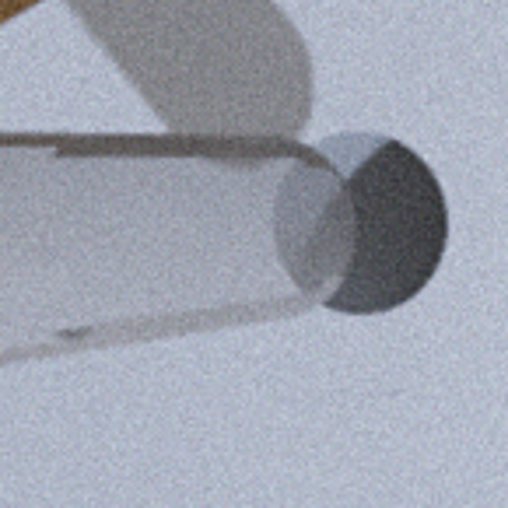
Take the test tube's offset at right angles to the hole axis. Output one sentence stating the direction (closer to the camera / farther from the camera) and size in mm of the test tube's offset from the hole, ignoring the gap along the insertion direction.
The test tube is 1 mm farther from the camera.

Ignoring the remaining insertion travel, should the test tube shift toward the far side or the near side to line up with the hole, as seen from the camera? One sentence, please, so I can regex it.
It should shift toward the near side.

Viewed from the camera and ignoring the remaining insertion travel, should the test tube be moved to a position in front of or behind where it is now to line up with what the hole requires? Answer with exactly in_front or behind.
in_front
